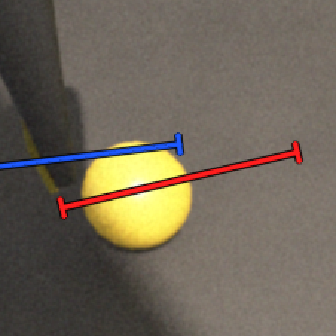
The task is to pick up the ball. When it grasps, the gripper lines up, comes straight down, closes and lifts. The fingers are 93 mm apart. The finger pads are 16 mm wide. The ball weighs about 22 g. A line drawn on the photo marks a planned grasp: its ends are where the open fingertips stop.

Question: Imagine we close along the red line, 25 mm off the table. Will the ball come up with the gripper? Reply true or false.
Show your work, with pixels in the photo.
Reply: Open fingertips: (62, 207) and (297, 152)
Way in: clear.
The fingers overlap it by 16 mm from their tips.
Width at the pads: 38 mm
Once gripped, the pads press on it about 10° from head-on.
Weight: about 22 g
Center of mass: (138, 196), 1 mm horizontally from the middle of where it's gripped
The pads can hold that.
Answer: true
